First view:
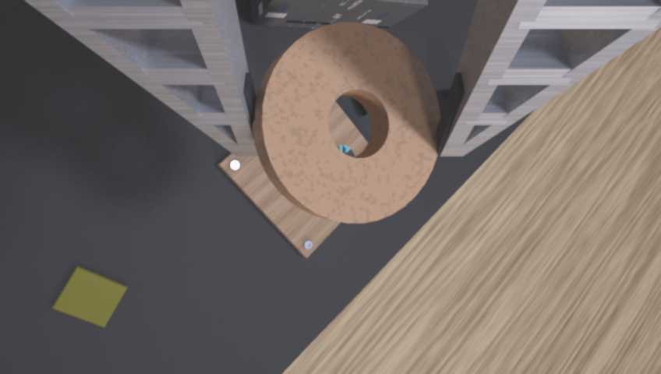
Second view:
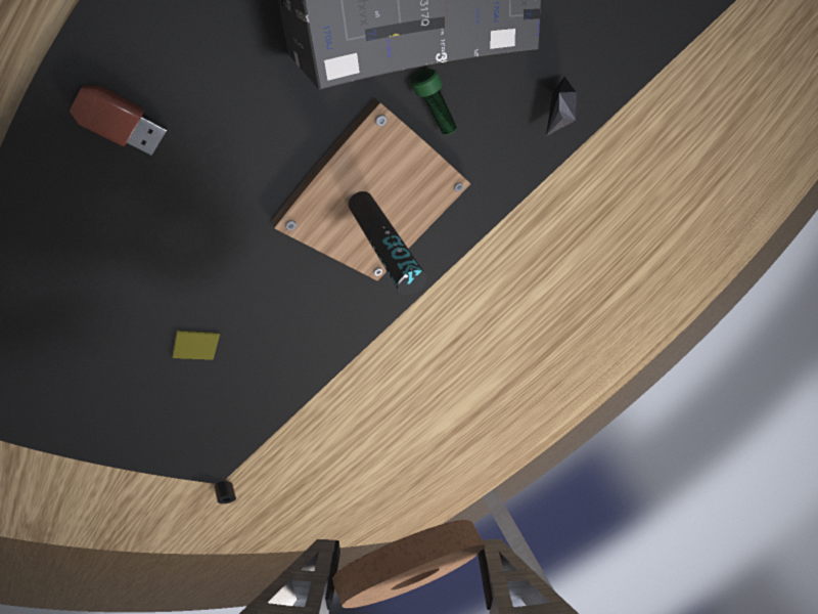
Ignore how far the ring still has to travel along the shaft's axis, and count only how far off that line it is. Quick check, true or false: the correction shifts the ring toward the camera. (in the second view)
False
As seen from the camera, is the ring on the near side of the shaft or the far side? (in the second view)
near
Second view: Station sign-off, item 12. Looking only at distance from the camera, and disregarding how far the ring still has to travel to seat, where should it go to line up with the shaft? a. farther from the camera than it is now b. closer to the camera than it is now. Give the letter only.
a
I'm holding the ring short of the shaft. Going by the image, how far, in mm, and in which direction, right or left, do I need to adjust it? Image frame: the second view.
40.2 mm, right
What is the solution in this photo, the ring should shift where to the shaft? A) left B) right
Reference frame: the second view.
B
